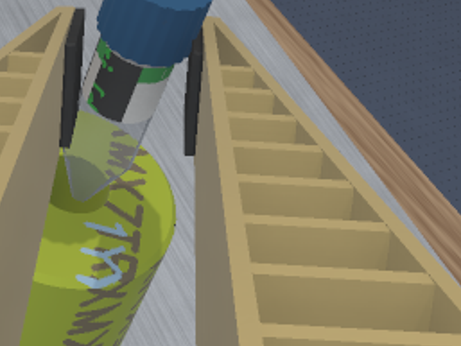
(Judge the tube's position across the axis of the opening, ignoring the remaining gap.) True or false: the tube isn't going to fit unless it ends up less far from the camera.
False
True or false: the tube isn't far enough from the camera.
True
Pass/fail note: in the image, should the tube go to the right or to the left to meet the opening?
To the left
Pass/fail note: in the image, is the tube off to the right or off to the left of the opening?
Off to the right
